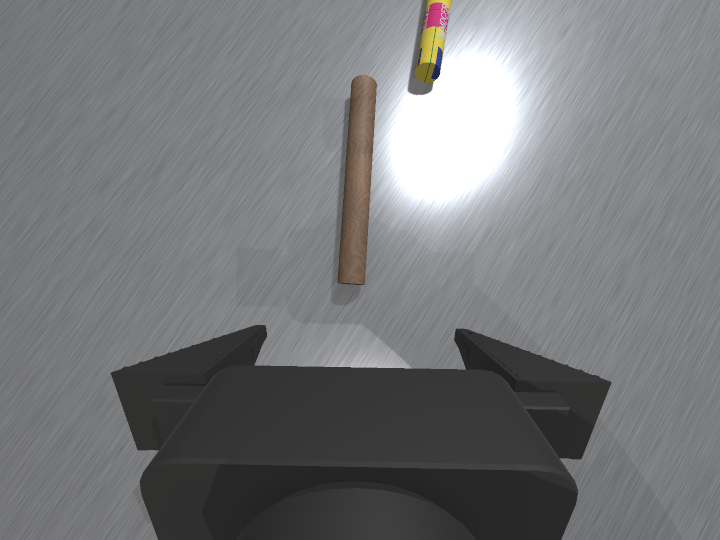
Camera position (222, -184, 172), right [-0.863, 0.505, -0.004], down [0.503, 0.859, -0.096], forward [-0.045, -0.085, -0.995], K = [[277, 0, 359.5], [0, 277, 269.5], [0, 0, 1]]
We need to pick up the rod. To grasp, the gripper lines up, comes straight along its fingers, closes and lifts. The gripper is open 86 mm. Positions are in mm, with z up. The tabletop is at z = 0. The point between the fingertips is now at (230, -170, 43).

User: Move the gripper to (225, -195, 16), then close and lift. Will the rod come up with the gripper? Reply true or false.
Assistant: false

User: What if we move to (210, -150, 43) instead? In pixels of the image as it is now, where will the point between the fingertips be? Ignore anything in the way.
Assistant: (421, 349)

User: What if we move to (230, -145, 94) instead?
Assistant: (409, 443)
